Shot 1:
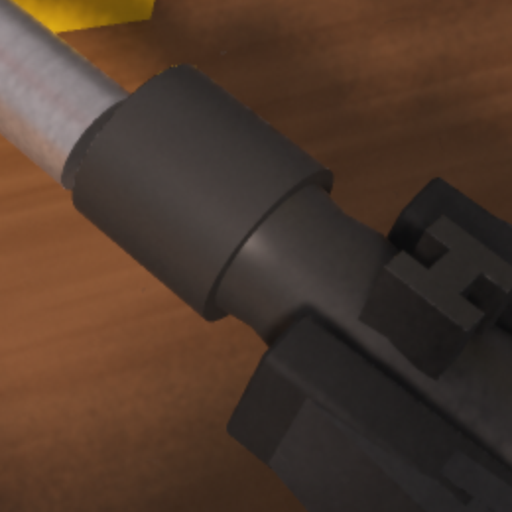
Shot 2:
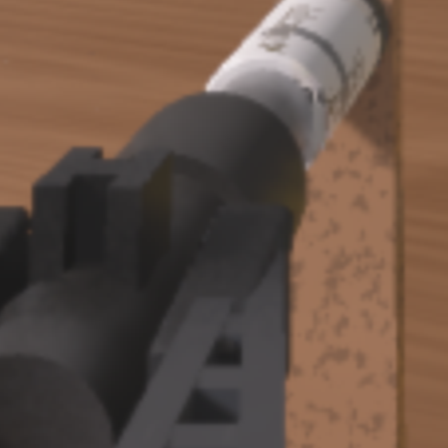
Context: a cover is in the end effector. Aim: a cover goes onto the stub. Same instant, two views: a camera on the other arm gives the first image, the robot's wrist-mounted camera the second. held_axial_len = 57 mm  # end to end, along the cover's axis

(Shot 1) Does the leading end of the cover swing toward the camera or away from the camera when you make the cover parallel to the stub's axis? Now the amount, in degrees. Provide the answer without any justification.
0°
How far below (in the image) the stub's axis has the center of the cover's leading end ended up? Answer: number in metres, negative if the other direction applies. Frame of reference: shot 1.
-0.0029
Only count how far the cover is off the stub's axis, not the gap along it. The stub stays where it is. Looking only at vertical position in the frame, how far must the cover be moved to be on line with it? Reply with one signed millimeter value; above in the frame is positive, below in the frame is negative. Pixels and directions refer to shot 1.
-2.9 mm
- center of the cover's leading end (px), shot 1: (135, 138)
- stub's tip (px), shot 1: (101, 144)
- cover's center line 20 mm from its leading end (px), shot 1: (272, 250)
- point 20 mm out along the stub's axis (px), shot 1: (235, 254)
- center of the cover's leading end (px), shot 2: (215, 186)
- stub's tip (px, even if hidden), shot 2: (204, 196)
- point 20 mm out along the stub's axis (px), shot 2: (147, 271)
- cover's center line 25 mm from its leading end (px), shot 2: (143, 283)
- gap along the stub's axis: 0.0029 m
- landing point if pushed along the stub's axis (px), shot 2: (222, 176)
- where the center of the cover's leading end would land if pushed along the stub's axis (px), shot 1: (116, 123)
